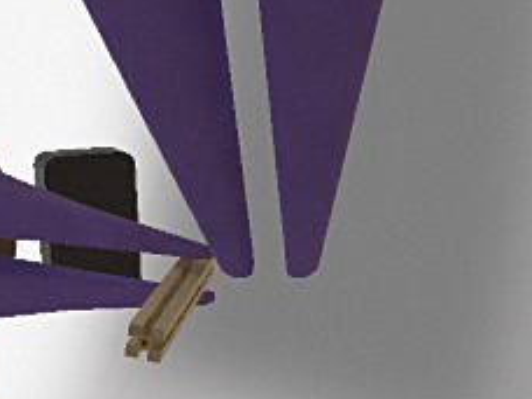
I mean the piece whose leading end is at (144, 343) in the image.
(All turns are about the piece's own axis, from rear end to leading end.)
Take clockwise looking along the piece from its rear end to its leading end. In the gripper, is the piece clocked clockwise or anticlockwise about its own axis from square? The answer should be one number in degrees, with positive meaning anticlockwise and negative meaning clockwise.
12.4
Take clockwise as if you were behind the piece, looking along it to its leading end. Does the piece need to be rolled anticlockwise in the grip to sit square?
no
